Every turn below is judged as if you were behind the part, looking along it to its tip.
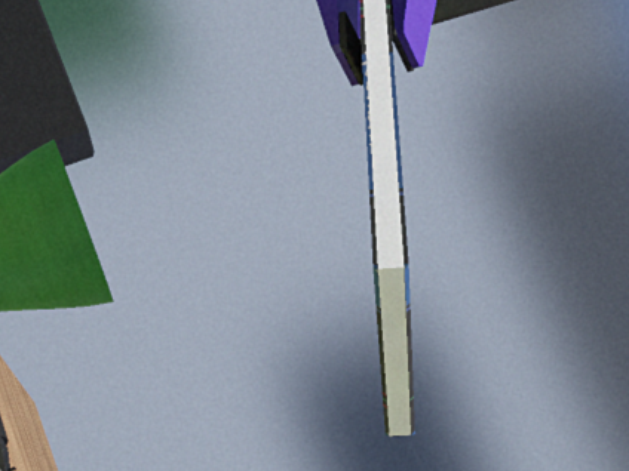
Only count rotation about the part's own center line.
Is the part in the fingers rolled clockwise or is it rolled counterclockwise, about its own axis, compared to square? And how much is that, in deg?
counterclockwise, 17.1°
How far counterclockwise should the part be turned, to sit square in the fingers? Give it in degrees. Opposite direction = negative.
-17.1
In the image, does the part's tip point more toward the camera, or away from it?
toward
